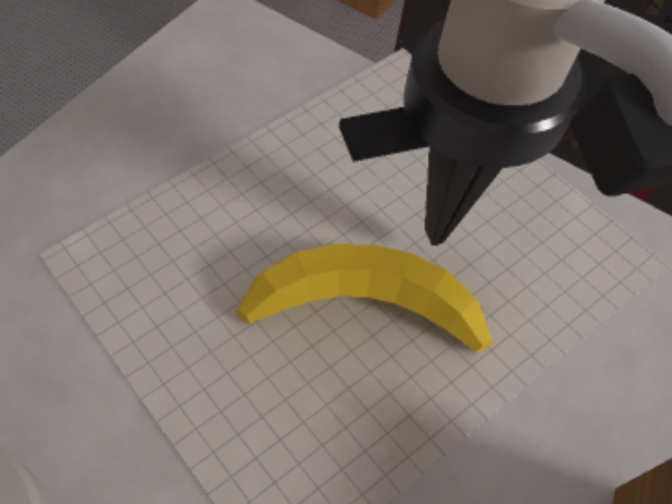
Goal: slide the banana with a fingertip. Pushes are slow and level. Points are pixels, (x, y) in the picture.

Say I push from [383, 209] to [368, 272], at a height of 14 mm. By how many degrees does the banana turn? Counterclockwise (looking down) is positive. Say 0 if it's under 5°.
0
